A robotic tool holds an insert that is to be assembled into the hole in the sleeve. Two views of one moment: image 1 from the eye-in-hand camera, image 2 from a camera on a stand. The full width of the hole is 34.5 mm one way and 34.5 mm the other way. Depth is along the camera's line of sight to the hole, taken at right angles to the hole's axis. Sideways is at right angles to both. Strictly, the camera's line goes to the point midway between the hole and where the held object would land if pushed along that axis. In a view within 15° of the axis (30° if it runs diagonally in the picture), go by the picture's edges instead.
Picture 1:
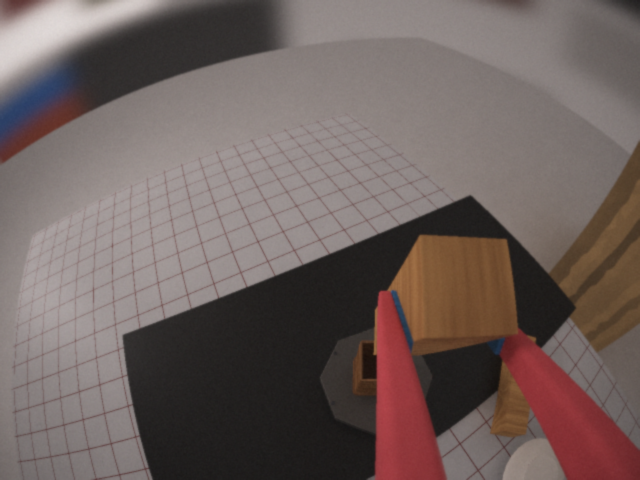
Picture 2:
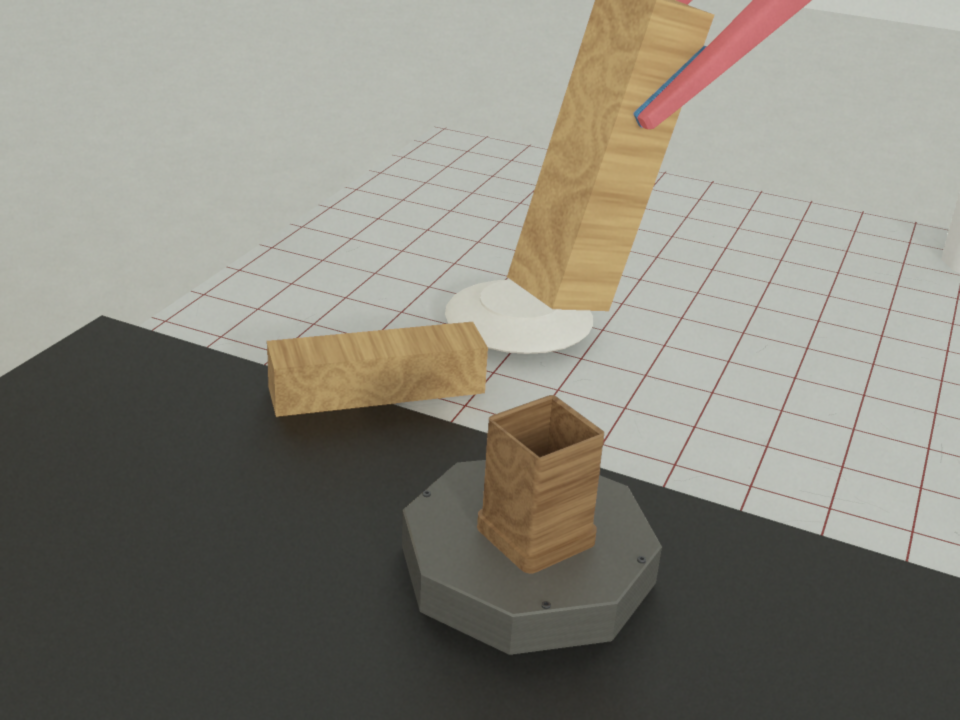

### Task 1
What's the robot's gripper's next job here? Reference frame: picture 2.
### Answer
Tilt the insert's back end 13 degrees left and 10 degrees towards the camera, pivoting on its bottom. Then guide it straight in.
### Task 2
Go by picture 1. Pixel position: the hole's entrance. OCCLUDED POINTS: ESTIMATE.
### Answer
(381, 360)
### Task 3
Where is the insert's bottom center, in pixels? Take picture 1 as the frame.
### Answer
(397, 332)
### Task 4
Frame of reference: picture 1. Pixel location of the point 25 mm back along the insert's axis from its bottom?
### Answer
(404, 328)
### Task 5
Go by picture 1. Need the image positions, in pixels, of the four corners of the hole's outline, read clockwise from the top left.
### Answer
(362, 342), (399, 342), (401, 377), (362, 378)
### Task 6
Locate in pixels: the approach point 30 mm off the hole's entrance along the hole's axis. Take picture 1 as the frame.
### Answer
(387, 349)
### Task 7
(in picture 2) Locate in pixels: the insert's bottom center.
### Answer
(557, 294)
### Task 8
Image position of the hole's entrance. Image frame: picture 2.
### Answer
(546, 425)
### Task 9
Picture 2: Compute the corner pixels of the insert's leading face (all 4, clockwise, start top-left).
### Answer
(506, 276), (562, 280), (609, 311), (552, 309)
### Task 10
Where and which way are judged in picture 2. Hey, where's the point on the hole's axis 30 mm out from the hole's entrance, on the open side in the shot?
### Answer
(551, 368)
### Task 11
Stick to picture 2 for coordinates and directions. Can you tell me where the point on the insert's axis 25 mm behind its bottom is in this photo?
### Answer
(576, 239)
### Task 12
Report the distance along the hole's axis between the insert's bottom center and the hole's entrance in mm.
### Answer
66.3 mm
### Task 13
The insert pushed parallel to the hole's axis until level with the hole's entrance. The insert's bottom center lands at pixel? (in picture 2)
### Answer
(545, 424)
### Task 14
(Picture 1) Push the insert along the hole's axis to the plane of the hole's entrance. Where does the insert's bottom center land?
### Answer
(382, 360)
